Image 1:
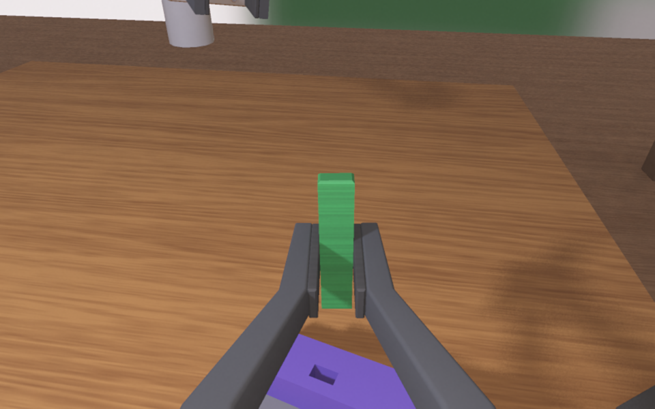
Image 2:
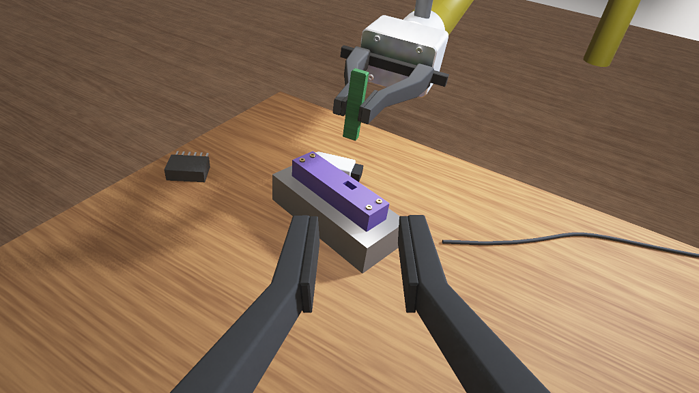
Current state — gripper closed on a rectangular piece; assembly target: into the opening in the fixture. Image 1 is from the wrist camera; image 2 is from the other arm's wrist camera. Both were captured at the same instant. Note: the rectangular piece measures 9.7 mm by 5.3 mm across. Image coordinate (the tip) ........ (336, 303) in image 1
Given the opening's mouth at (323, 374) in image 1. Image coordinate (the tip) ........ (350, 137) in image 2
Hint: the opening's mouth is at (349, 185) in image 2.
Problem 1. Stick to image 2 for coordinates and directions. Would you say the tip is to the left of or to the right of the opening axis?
left
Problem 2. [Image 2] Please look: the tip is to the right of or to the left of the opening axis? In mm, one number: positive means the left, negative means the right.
3.8
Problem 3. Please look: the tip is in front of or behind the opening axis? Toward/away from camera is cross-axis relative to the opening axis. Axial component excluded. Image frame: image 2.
behind
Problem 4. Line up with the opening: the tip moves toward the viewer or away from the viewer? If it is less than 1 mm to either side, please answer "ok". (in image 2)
toward
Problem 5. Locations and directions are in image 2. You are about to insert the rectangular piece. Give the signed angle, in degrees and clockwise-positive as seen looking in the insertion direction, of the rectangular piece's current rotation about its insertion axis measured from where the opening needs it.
-23°
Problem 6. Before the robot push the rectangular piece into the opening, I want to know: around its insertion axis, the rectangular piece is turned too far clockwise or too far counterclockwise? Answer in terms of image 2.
Too far counterclockwise
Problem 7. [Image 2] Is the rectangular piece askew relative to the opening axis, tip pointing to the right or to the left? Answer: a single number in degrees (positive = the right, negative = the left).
-1
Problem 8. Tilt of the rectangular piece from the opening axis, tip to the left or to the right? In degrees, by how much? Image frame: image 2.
1 deg left
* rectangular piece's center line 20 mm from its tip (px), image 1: (336, 256)
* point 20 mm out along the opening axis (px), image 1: (323, 340)
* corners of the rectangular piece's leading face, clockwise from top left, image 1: (324, 299), (349, 299), (349, 308), (323, 308)
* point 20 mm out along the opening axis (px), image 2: (352, 162)
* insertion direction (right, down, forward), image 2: [-0.10, 0.77, 0.63]
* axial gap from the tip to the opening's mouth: 38.8 mm
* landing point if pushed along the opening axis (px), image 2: (344, 183)
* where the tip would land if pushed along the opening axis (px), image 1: (334, 375)
